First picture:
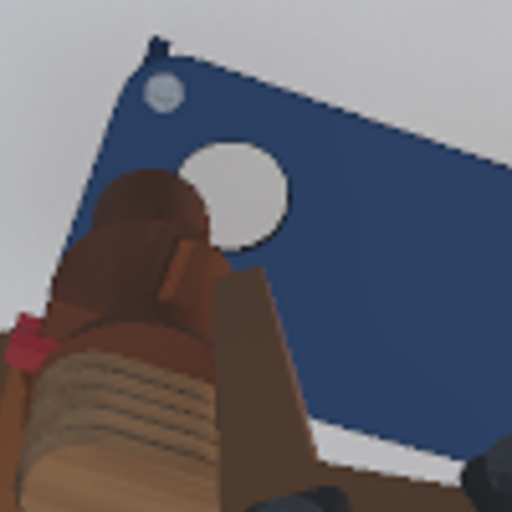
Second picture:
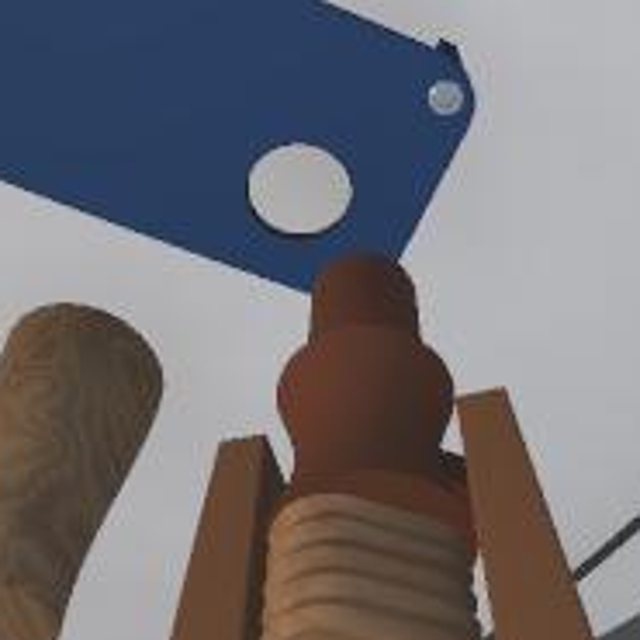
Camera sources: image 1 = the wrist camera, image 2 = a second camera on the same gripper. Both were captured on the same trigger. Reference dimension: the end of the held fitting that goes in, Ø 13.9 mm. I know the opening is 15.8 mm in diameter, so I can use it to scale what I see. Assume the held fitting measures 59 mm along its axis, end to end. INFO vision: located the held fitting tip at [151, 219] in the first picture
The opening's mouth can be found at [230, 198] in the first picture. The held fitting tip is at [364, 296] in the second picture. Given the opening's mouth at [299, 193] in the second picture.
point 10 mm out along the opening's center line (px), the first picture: [231, 223]
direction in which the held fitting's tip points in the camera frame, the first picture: [0.00, -0.19, 0.98]
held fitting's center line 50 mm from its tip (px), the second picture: [371, 588]
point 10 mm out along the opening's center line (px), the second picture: [295, 226]
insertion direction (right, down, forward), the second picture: [-0.11, -0.48, 0.87]
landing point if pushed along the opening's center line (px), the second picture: [361, 220]
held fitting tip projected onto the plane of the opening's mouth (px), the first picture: [158, 168]
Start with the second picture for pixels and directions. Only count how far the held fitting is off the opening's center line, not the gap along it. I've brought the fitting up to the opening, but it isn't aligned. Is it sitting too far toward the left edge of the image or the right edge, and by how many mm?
The right edge, 9.7 mm
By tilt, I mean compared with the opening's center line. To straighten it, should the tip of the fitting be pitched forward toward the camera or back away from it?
The tip should be pitched forward toward the camera.
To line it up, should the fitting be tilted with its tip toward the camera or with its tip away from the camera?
Tilt it 4° with its tip toward the camera.
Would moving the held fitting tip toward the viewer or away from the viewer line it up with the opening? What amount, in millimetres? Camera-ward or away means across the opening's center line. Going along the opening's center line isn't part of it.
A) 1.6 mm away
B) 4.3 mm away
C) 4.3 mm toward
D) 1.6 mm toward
C
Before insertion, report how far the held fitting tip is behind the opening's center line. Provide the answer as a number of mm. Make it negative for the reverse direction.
+4.3
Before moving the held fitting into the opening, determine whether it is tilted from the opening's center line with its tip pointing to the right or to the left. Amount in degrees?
right, 1°
